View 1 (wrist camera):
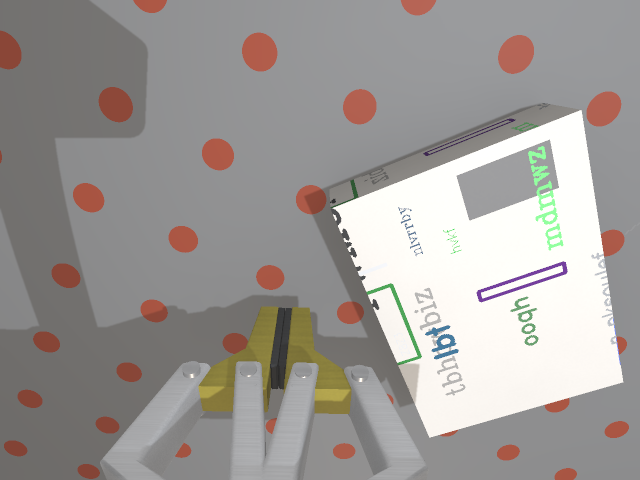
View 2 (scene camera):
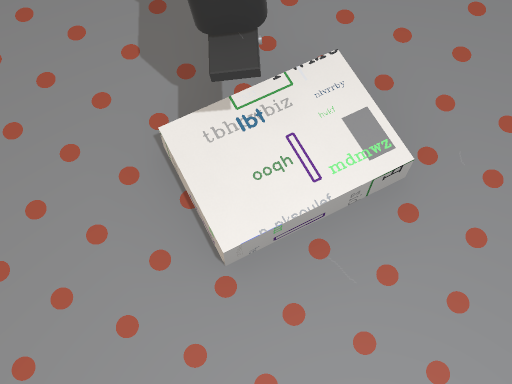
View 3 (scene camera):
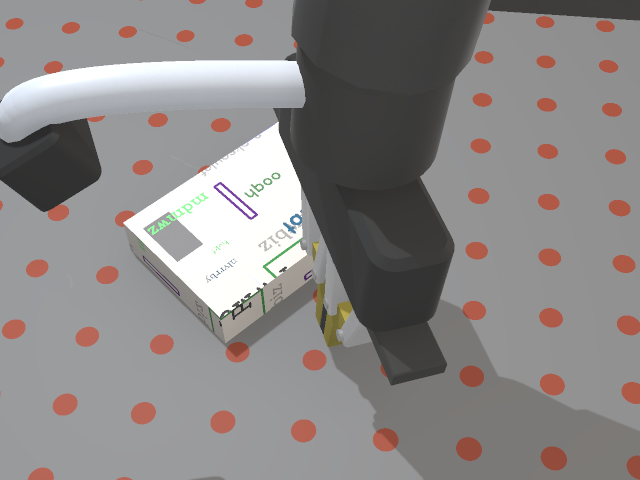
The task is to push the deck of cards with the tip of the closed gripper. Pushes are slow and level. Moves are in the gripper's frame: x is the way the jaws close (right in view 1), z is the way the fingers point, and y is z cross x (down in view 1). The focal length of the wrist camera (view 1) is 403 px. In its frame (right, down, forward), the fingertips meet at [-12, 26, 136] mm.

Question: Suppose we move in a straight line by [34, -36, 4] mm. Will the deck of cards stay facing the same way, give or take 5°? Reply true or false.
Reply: false

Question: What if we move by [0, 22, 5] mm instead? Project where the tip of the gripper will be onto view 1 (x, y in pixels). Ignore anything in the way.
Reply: [287, 355]

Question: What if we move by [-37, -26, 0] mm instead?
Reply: [162, 249]

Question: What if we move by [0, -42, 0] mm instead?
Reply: [282, 204]
